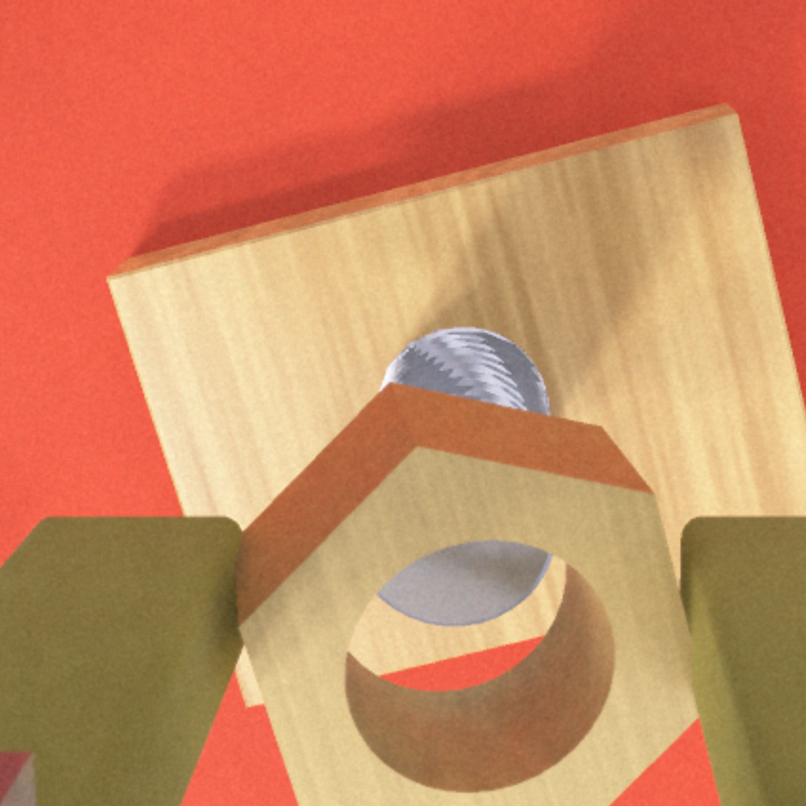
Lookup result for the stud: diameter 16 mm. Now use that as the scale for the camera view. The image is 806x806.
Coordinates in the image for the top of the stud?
(452, 531)
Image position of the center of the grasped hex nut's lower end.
(447, 579)
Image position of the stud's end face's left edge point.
(353, 522)
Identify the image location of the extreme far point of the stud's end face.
(443, 623)
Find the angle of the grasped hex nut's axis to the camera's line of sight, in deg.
25 deg
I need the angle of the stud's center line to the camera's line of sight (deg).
21 deg
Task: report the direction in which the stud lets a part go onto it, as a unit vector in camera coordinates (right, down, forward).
[0.00, -0.24, 0.97]
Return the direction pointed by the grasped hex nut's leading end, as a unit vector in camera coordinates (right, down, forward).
[-0.19, -0.25, 0.95]
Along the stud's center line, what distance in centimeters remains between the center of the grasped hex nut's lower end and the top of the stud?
0.90 cm
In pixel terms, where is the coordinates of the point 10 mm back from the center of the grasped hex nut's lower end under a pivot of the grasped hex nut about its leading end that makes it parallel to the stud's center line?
(441, 642)
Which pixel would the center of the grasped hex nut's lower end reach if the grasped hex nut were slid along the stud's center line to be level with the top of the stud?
(452, 532)
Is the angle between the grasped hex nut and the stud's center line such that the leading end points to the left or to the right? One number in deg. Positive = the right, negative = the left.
-11
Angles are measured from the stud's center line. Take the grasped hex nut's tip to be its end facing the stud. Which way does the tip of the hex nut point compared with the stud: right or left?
Left
